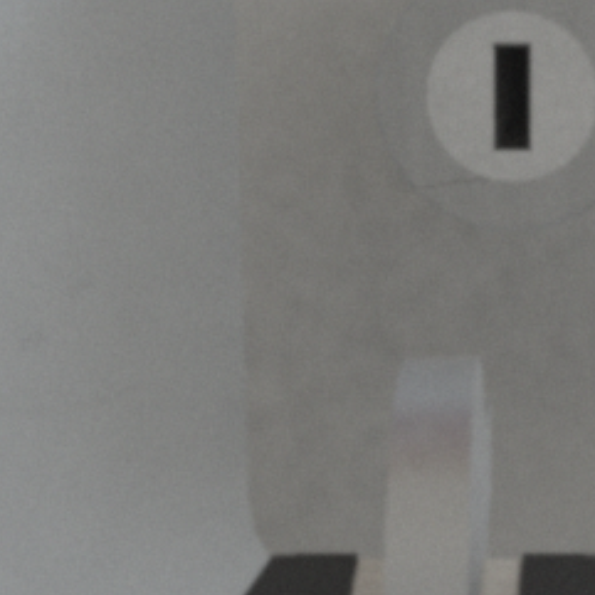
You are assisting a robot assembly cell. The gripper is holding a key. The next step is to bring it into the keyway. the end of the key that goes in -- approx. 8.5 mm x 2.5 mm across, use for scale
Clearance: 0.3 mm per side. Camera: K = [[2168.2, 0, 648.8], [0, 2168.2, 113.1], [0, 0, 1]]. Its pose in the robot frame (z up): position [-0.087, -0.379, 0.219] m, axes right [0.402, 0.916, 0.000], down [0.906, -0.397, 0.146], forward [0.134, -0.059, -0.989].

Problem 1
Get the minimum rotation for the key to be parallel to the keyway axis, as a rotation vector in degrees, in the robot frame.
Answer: [3, 0, 0]
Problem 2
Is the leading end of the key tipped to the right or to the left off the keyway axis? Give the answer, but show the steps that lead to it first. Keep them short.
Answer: Leading end at [472, 418]
30 mm back along its center line: [449, 571]
If it were straight, that would be at [423, 587]
The difference has a component of 25.8 px to the right
At about 19.79 px/mm, that's 25.8 / 19.79 = 1.3 mm
Its back end leans asin(1.3 / 30) = 2° that way, so its leading end points to the left
Answer: Left
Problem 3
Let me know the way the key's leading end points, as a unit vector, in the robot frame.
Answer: [0.01, -0.05, -1.00]
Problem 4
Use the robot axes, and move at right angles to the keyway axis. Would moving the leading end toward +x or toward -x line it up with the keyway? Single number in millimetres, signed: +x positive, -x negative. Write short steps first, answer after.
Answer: Move to the right ≈ -0.2 mm, along [0.40, 0.92, 0.00]
Move toward the bottom of the picture ≈ -14.4 mm, along [0.92, -0.40, 0.00]
x: -0.2 × 0.4 + -14.4 × 0.92 = -13.3 mm
Answer: -13.3
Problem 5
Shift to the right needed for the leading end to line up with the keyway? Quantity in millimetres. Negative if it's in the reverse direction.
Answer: -0.2
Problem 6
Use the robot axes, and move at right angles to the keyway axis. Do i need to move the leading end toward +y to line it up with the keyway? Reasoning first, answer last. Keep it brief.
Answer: Move to the right ≈ -0.2 mm, along [0.40, 0.92, 0.00]
Move toward the bottom of the picture ≈ -14.4 mm, along [0.92, -0.40, 0.00]
y: -0.2 × 0.92 + -14.4 × -0.4 = 5.6 mm
Answer: Yes
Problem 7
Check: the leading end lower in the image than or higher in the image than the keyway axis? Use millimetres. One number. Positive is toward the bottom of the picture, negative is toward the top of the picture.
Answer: 14.4
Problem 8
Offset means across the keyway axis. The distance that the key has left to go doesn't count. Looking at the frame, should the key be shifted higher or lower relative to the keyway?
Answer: Higher
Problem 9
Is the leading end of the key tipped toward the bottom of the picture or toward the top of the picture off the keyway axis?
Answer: Down
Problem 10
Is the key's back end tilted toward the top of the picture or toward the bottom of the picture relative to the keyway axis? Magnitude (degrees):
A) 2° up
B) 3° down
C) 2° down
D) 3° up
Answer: A
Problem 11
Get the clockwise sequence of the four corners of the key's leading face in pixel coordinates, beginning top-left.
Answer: [452, 399], [491, 398], [491, 437], [452, 437]
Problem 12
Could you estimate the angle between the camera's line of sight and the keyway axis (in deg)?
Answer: 9
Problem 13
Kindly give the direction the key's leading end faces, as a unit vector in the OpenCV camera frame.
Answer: [-0.04, -0.12, 0.99]
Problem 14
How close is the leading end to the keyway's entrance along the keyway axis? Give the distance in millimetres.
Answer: Hard to tell from nearly end-on: probably 42 to 61 mm. A look from the side would settle it.
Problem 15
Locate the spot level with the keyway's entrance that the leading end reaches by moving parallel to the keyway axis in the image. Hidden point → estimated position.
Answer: [515, 263]
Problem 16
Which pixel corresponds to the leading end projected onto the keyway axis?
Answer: [466, 198]
